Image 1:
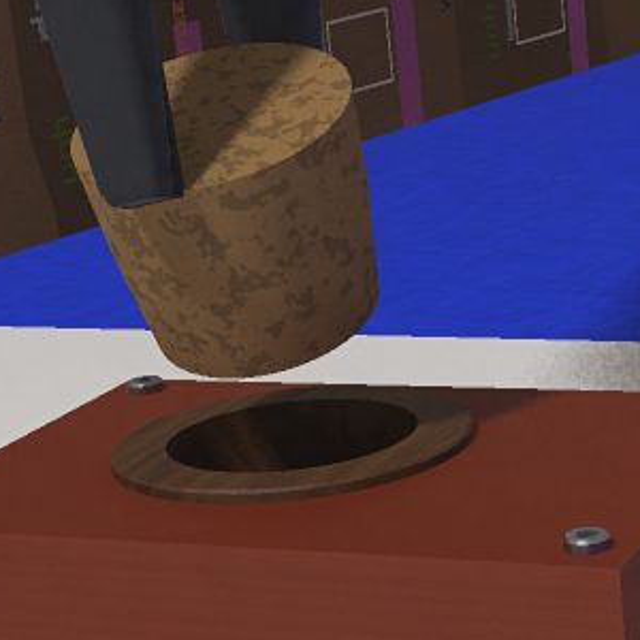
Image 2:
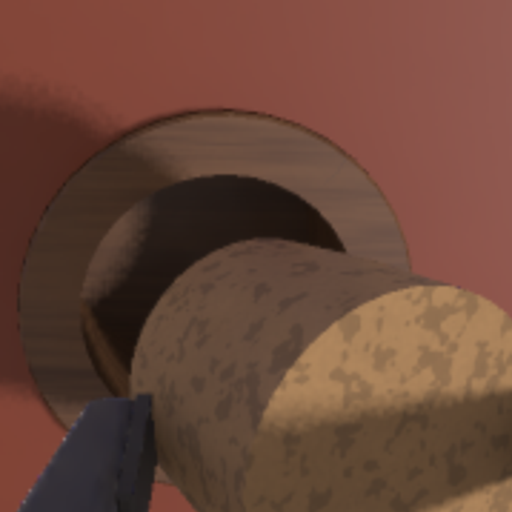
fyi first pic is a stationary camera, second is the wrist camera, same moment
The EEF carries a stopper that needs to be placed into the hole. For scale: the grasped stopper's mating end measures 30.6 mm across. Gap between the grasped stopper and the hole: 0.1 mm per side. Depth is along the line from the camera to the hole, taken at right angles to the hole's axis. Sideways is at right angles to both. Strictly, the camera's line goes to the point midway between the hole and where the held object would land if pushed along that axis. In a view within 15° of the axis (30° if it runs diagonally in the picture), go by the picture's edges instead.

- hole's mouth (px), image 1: (292, 433)
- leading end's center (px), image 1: (268, 311)
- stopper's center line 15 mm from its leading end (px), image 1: (236, 202)
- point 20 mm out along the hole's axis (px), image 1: (272, 271)
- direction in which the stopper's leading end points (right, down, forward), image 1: [0.19, 0.74, 0.65]
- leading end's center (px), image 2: (250, 368)
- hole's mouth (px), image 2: (220, 309)
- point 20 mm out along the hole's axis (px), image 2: (251, 377)
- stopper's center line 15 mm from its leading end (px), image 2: (331, 418)
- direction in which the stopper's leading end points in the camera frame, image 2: [-0.58, -0.17, 0.79]
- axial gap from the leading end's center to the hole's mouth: 15.4 mm
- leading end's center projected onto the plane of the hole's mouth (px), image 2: (226, 316)
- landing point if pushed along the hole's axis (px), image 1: (283, 435)
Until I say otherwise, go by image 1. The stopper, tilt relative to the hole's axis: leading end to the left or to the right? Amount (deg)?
8 degrees right
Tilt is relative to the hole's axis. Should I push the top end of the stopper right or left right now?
Right
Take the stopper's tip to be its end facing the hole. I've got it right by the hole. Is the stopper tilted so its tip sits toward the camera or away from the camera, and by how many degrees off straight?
Tip away from the camera, 19°
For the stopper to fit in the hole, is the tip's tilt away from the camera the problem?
Yes
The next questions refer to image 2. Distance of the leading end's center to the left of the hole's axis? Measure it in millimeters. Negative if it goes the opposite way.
-0.4
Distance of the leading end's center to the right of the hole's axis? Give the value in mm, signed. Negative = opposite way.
0.4
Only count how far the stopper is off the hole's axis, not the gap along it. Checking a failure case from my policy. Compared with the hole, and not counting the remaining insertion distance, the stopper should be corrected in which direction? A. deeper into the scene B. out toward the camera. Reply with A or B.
B
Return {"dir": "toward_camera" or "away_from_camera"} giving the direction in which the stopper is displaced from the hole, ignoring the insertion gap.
{"dir": "away_from_camera"}
